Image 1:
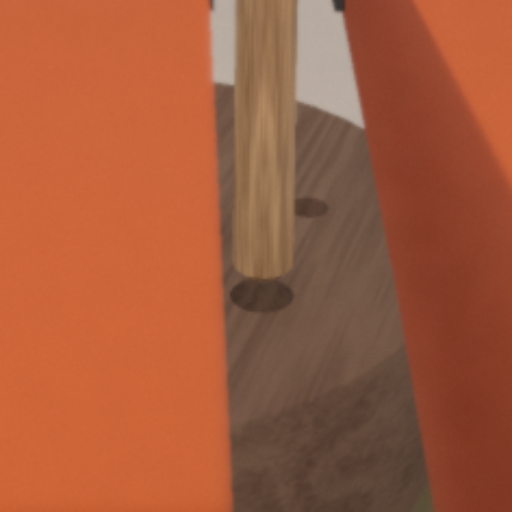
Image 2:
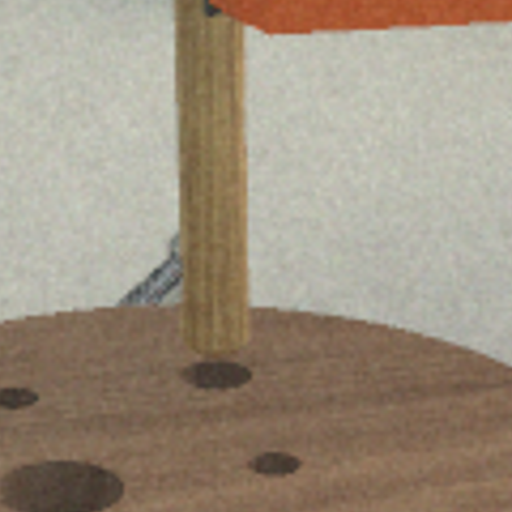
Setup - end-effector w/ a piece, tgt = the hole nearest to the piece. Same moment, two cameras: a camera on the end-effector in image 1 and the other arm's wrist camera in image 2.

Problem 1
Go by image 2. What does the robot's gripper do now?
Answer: It's lined up and straight, so slide it straight in.
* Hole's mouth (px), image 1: [261, 295]
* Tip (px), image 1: [263, 271]
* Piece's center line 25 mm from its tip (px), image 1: [266, 10]
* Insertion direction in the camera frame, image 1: [-0.01, 0.96, 0.28]
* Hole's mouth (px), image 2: [217, 375]
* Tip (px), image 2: [216, 347]
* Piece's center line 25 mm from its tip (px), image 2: [209, 55]
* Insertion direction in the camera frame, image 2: [0.04, 0.90, 0.44]
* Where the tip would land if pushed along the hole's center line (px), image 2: [216, 374]
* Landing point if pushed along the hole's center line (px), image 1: [262, 294]
